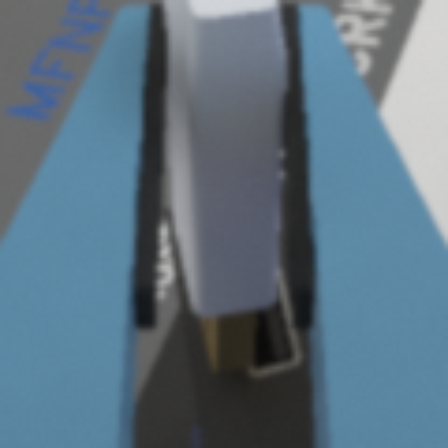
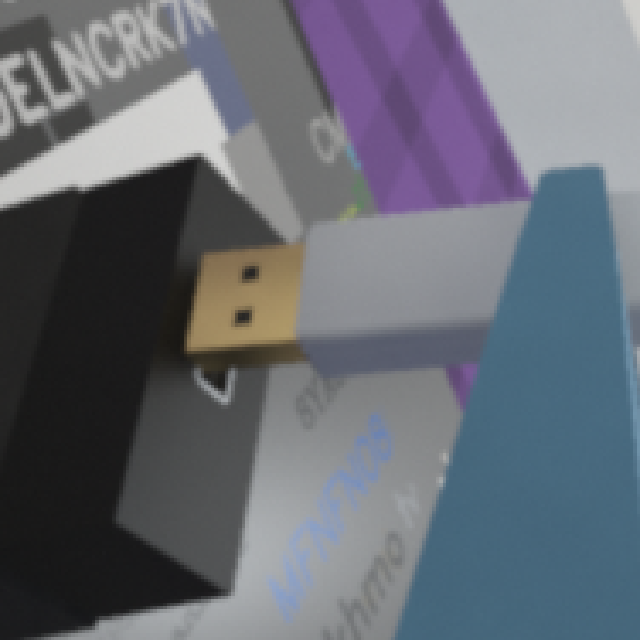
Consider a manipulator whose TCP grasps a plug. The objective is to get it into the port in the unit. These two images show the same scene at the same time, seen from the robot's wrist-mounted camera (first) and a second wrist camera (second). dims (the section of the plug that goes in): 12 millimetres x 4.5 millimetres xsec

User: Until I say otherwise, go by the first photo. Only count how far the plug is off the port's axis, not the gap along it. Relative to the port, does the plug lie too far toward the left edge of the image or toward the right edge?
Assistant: It lies too far toward the left edge.
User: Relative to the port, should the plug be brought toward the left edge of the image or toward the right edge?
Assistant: It should be brought toward the right edge.
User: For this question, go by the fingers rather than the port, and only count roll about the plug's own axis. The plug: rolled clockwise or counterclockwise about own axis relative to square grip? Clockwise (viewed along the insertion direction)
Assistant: counterclockwise
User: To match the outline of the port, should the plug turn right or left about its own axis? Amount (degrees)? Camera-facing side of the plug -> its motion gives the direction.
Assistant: 2° left
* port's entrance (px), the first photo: (265, 319)
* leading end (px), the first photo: (223, 325)
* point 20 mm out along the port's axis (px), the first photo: (223, 212)
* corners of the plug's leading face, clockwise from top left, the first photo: (193, 284), (232, 278), (254, 367), (213, 374)
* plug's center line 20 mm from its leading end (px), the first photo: (223, 209)
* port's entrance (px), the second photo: (221, 338)
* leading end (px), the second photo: (201, 312)
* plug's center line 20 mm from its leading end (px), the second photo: (390, 293)
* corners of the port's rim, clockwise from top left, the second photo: (218, 279), (243, 303), (225, 399), (198, 377)
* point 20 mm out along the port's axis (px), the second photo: (388, 295)
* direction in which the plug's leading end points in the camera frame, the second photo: [-0.99, 0.11, 0.10]
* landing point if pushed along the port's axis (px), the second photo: (196, 313)
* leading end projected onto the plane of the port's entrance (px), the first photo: (224, 328)
